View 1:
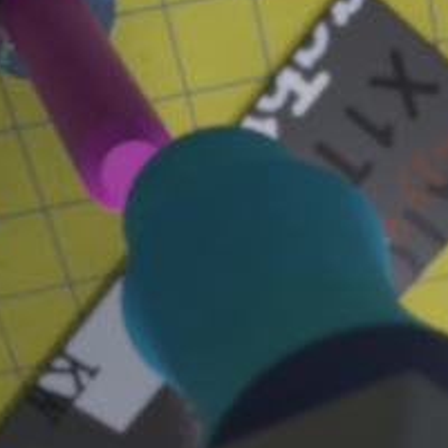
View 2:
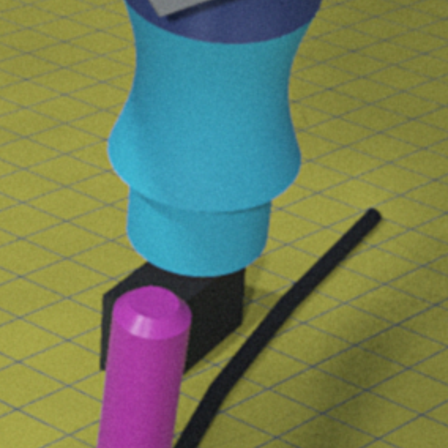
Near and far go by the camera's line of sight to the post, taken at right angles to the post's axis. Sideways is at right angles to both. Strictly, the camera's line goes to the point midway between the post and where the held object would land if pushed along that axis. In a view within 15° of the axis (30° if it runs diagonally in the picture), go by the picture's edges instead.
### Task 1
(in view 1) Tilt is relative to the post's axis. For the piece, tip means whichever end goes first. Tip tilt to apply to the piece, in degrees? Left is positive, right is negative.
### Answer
+2°

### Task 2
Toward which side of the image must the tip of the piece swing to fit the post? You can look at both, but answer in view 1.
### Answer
Left

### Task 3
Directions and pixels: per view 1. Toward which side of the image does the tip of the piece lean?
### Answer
Right

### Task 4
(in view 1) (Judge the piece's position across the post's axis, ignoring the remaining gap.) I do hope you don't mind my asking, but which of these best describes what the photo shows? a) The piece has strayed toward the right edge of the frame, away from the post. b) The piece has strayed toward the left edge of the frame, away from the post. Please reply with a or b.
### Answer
a

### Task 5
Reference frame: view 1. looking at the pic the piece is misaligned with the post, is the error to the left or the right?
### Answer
to the right

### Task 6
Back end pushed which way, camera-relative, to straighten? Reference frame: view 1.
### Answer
Toward the camera.

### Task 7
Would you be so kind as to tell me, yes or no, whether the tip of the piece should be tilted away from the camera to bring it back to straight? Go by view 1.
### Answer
Yes

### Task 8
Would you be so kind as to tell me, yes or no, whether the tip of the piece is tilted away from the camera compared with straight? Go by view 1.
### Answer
No
